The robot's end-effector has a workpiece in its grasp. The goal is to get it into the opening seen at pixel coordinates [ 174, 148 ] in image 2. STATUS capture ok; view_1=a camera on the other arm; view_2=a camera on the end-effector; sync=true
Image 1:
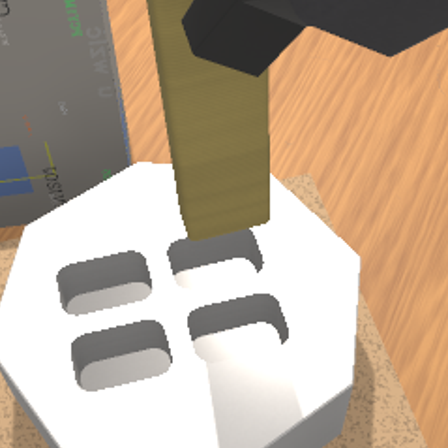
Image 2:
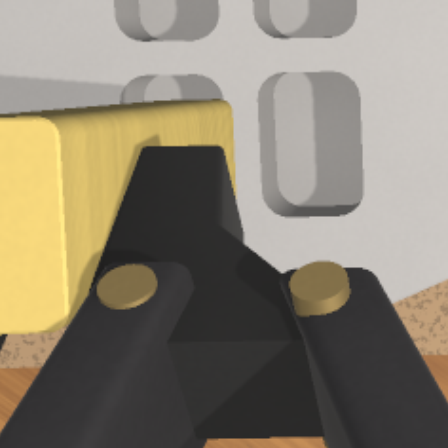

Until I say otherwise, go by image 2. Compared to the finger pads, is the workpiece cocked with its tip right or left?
Left

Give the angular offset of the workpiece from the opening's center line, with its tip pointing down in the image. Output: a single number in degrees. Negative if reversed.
2

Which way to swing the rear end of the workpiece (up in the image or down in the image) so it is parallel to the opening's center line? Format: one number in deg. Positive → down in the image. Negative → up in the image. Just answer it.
2

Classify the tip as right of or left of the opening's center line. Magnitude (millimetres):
Right, 9.5 mm

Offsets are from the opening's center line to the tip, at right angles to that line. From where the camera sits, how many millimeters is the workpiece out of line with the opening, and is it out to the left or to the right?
9.5 mm, to the right

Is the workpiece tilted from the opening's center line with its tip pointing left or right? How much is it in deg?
Left, 1°

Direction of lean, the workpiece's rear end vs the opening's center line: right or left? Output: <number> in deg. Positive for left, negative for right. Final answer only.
-1
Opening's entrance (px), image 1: [237, 326]
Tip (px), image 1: [224, 214]
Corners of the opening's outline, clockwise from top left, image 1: [182, 310], [274, 288], [294, 343], [198, 366]
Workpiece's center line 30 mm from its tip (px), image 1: [214, 93]
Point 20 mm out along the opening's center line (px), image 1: [236, 273]
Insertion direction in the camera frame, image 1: [0.04, 0.50, 0.87]
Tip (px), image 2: [194, 165]
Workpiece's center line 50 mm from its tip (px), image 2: [76, 202]
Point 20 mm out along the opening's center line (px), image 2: [135, 161]
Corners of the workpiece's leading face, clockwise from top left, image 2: [150, 100], [232, 98], [238, 229], [156, 231]
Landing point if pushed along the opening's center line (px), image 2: [239, 147]
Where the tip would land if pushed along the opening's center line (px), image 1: [226, 292]

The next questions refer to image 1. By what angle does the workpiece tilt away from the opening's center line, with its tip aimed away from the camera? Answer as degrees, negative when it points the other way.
-1

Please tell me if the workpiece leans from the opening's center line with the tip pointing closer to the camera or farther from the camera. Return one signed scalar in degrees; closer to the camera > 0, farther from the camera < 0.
1
